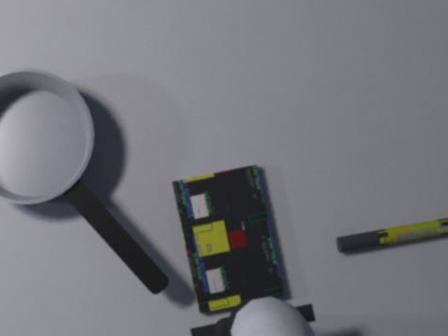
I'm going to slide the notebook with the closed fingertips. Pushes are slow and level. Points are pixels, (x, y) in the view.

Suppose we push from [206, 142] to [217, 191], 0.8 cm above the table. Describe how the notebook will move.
It slides along with almost no turn.
